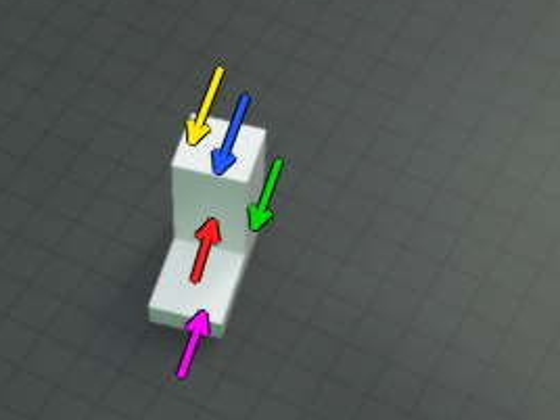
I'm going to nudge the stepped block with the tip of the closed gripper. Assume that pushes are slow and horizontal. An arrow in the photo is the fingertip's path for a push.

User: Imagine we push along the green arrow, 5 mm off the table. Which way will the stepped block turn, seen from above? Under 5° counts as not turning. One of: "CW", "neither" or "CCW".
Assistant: CW
